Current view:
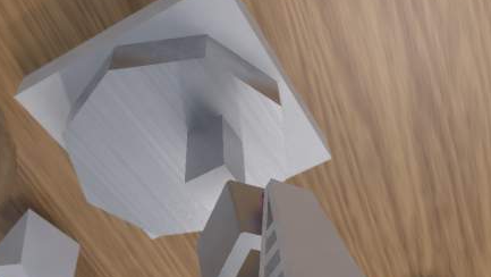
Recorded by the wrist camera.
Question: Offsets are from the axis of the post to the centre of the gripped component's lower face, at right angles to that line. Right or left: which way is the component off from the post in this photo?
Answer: It's off to the right.

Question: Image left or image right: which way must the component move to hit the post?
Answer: Image left

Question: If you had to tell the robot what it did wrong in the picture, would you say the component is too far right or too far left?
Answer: I'd say it's too far right.

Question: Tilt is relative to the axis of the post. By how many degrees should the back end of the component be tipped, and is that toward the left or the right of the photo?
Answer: 8°, toward the left.

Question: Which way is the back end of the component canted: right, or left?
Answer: It's canted right.

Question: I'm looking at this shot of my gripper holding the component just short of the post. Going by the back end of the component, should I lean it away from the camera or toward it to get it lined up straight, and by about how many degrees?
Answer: Away from the camera, 5°

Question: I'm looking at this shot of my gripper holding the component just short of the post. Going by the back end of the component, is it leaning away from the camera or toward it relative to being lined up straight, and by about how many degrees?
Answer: Toward the camera, 5°

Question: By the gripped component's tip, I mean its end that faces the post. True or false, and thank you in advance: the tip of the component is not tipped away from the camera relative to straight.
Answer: False

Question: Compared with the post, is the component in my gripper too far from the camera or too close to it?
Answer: It's too close to the camera.
